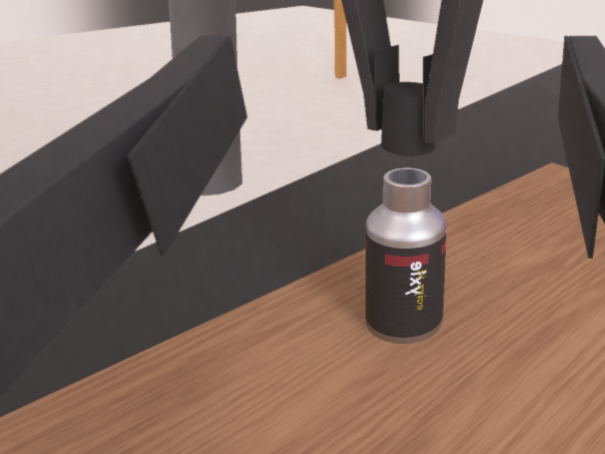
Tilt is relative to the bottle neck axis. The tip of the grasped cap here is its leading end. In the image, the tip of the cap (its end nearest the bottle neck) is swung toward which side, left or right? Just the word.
left
